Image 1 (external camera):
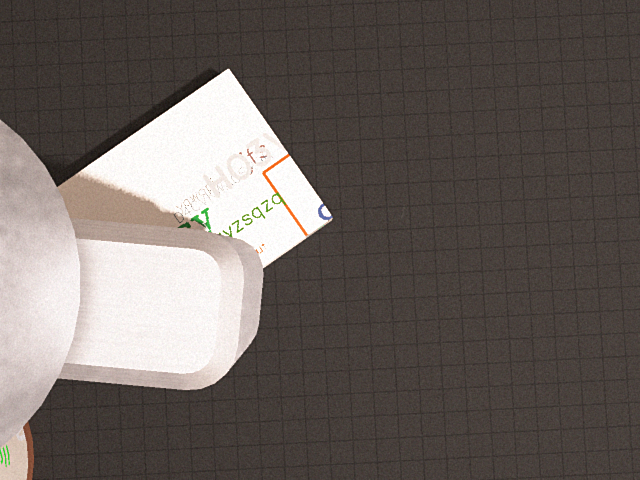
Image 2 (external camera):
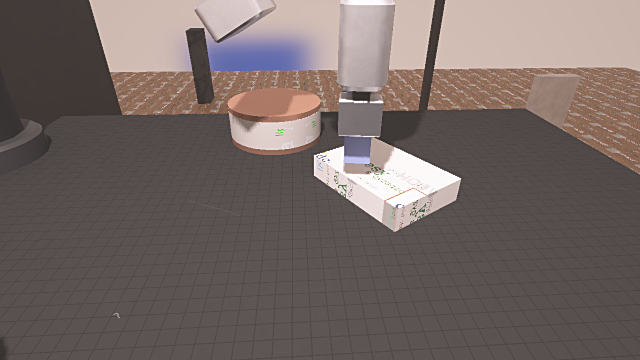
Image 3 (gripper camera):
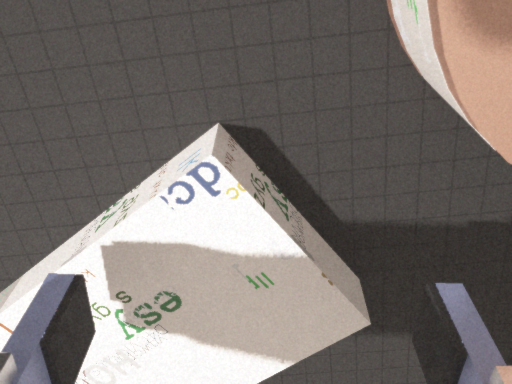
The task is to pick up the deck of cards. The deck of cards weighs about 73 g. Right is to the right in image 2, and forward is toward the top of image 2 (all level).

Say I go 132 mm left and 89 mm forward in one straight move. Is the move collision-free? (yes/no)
no
